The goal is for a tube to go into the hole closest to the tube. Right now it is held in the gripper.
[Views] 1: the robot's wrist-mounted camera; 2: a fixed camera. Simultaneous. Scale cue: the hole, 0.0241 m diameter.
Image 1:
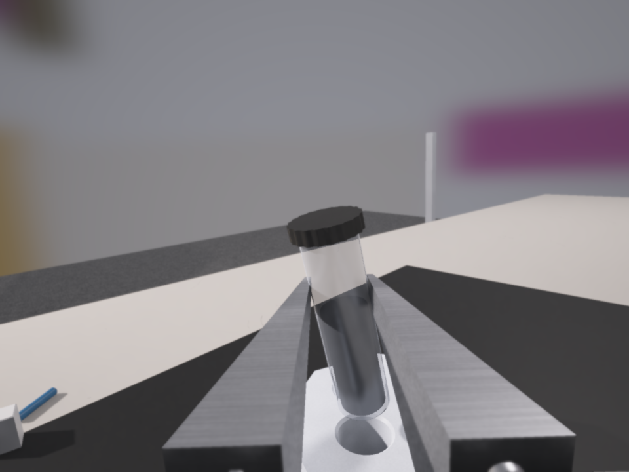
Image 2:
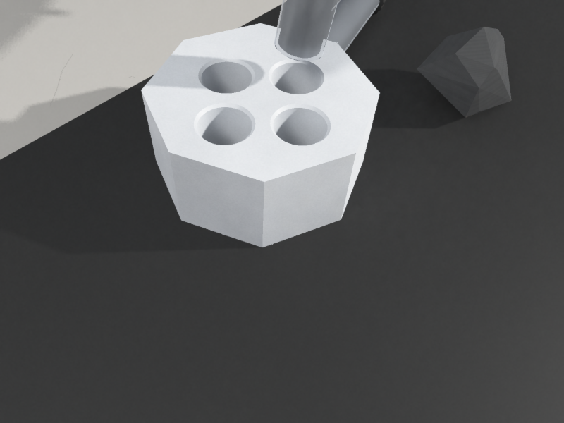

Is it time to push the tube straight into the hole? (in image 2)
No. Tilt the tube's top 8° left and 6° towards the camera, pivoting on its tip. Then slide it straight in.
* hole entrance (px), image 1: [364, 431]
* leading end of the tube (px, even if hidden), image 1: [363, 401]
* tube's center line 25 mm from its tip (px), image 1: [353, 353]
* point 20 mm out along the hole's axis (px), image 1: [363, 391]
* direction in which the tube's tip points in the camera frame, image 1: [0.21, 0.93, 0.29]
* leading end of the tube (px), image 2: [298, 49]
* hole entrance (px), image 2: [296, 76]
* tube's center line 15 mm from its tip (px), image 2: [306, 18]
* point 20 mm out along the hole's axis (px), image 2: [299, 39]
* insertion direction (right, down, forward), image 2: [-0.05, 0.61, 0.79]
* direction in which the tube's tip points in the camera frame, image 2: [-0.20, 0.67, 0.71]
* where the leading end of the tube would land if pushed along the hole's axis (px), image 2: [296, 76]
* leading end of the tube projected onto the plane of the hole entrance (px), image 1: [364, 431]

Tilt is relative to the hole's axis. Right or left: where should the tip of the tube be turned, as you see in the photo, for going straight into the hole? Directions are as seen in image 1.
left

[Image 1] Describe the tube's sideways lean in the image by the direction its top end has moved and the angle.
Left, 8°
